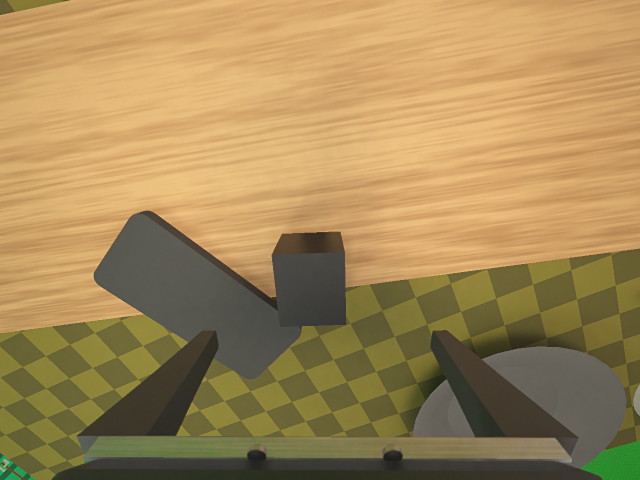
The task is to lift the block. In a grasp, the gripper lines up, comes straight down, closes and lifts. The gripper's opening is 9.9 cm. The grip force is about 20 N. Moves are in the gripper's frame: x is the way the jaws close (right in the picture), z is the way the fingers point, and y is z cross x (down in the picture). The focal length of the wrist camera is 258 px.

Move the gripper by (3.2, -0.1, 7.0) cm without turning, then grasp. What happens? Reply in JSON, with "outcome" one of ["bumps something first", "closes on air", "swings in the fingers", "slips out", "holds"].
{"outcome": "bumps something first"}

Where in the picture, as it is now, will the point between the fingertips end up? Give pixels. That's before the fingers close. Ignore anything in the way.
(368, 269)

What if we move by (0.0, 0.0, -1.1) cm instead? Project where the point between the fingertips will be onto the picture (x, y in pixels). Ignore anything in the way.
(324, 356)

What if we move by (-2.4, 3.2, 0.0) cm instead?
(277, 390)
